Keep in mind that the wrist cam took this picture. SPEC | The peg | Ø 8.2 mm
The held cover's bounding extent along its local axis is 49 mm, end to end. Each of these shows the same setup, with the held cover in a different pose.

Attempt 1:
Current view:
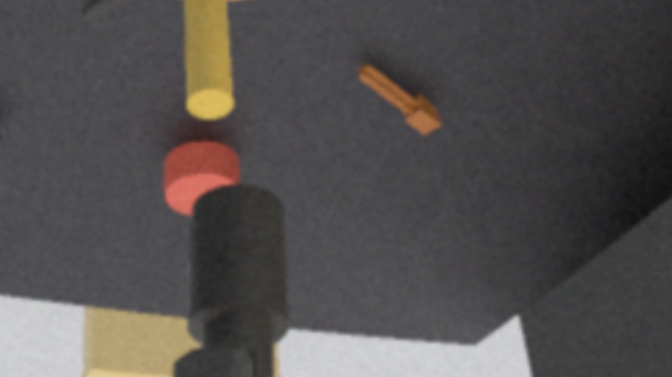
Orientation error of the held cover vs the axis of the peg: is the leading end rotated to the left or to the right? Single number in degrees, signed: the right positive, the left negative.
3
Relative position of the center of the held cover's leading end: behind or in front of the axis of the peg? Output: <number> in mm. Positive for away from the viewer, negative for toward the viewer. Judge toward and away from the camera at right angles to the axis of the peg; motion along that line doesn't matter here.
-3

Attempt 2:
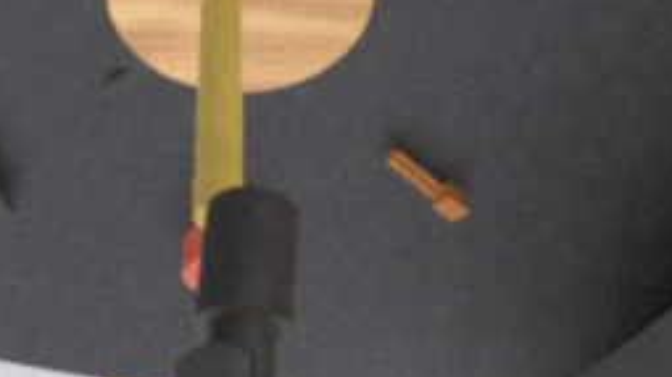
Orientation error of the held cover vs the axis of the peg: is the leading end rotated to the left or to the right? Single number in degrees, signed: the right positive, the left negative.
4
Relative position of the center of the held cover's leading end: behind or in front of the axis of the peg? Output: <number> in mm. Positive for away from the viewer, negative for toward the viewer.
-3

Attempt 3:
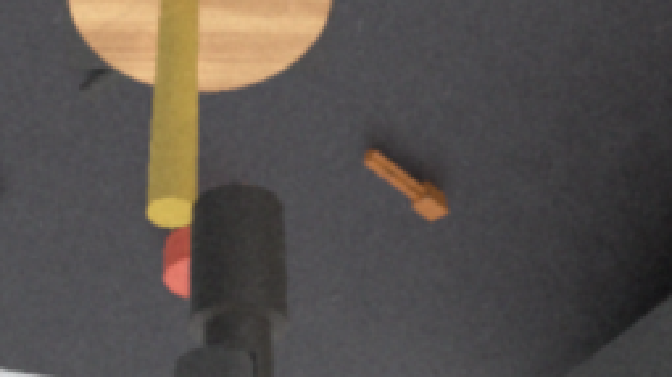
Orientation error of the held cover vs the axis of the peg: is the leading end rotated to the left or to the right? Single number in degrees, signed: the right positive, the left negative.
1
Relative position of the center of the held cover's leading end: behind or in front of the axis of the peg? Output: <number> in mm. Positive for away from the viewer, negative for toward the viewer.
-4

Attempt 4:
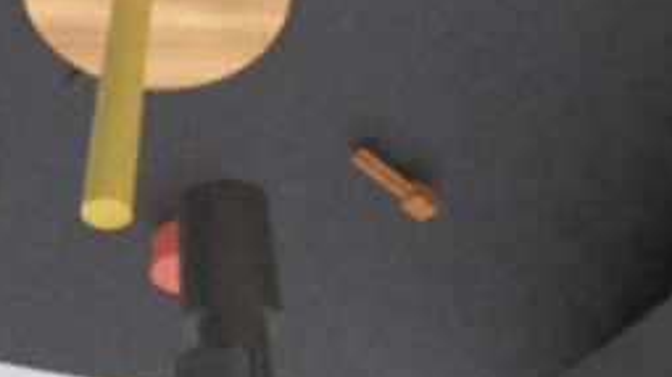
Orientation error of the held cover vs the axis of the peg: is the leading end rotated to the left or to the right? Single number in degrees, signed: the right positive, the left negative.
-4
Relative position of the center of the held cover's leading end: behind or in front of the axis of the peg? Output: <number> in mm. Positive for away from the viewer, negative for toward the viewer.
-5

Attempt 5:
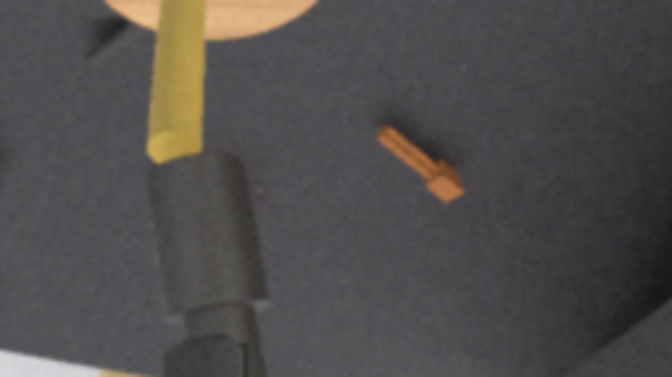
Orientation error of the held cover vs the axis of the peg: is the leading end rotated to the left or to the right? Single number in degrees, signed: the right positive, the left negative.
-11
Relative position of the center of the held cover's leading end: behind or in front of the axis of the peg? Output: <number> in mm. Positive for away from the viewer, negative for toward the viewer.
-2

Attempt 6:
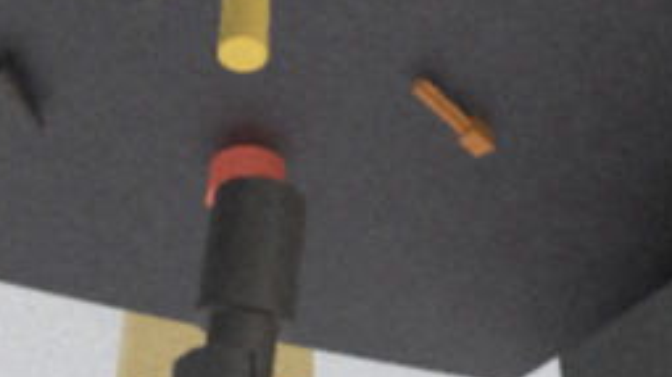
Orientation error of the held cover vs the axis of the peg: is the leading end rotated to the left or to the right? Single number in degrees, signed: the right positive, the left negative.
4
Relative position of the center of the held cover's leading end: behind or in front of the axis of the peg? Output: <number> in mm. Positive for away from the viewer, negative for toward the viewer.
7

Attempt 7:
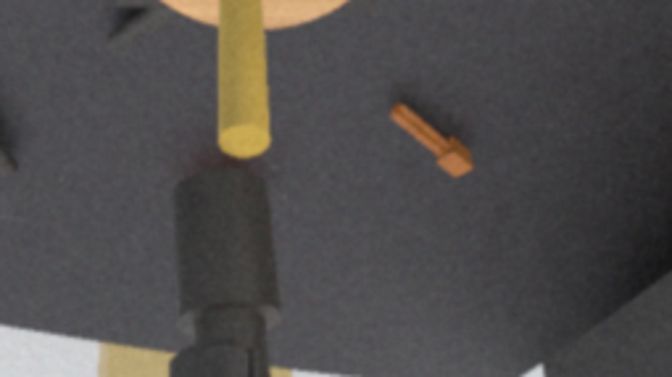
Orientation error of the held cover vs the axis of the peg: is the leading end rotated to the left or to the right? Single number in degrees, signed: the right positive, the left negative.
-3
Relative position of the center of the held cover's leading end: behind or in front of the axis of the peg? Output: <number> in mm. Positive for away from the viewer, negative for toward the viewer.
0

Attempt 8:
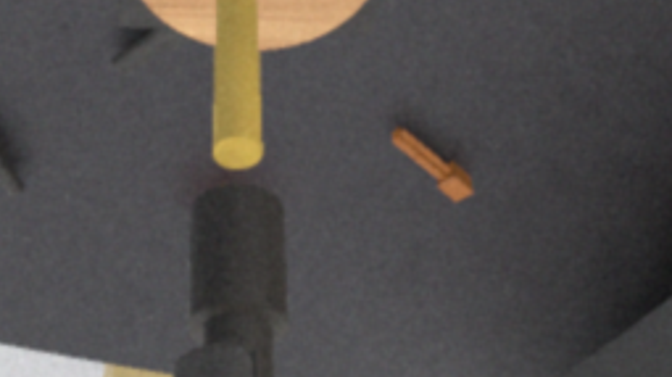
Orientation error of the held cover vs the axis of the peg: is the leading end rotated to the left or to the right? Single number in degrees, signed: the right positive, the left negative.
0
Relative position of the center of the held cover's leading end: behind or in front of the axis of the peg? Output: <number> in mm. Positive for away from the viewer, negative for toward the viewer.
0
